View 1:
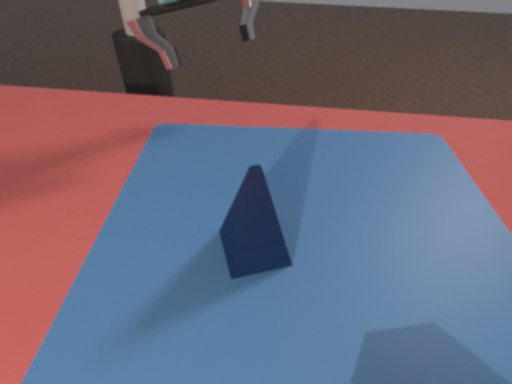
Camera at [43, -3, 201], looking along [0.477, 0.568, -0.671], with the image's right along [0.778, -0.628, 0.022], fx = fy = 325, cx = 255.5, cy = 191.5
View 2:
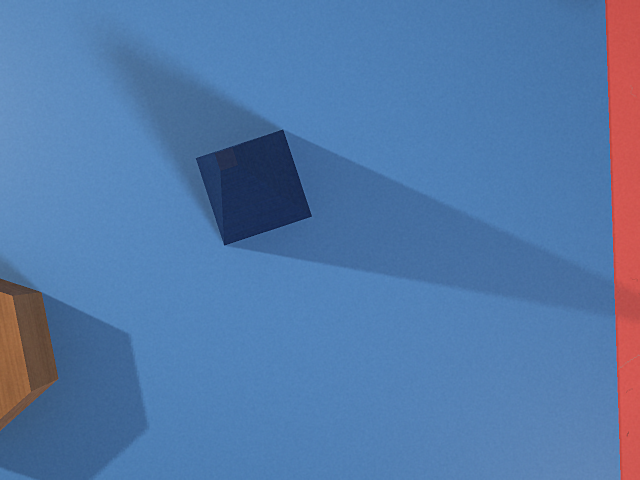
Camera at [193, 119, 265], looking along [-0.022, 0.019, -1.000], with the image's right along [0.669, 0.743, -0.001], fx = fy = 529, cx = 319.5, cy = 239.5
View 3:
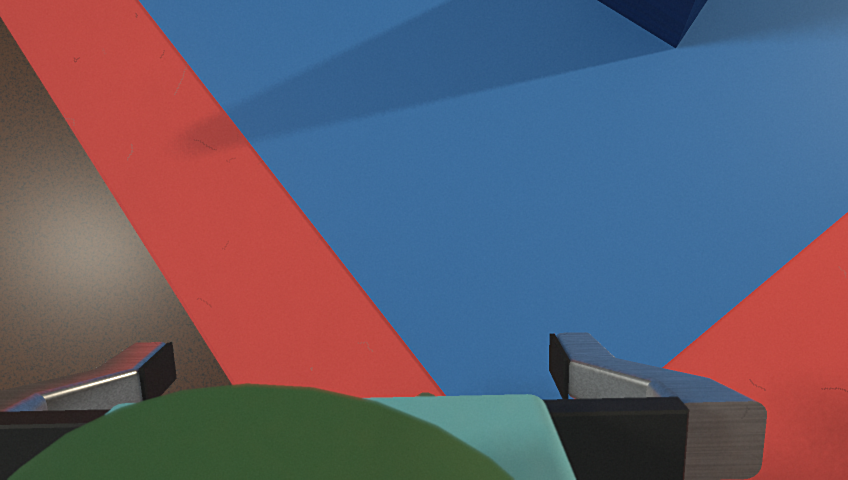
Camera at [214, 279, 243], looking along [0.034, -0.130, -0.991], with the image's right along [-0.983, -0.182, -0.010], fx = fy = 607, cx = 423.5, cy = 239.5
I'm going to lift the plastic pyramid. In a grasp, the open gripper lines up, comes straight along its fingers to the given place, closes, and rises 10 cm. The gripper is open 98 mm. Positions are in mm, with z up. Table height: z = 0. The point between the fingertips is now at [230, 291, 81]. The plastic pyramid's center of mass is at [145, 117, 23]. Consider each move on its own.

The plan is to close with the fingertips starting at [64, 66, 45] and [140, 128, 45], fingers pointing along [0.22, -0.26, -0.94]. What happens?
A finger hits the plastic pyramid on the way in.

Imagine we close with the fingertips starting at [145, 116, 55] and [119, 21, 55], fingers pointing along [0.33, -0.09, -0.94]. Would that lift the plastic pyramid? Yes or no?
No

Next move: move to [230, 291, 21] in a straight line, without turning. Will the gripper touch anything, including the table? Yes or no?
No

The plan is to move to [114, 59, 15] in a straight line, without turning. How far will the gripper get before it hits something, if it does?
About 203 mm

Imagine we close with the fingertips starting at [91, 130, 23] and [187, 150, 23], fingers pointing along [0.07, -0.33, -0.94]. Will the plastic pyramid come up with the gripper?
No

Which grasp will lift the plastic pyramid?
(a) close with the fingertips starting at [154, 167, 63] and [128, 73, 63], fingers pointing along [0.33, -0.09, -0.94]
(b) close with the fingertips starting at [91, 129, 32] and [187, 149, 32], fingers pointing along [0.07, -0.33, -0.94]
(a)

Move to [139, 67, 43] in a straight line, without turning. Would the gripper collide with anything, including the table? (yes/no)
no

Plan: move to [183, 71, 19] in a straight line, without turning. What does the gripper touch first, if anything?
The plastic pyramid

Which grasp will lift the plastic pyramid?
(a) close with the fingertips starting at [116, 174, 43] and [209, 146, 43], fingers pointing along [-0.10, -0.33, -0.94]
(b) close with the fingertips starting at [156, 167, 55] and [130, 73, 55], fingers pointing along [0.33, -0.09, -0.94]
(b)

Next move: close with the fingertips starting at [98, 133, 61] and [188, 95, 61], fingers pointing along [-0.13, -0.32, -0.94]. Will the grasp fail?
No.

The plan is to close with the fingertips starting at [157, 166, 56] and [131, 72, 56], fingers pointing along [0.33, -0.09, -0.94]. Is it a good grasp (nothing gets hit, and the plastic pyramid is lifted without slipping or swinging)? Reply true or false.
true
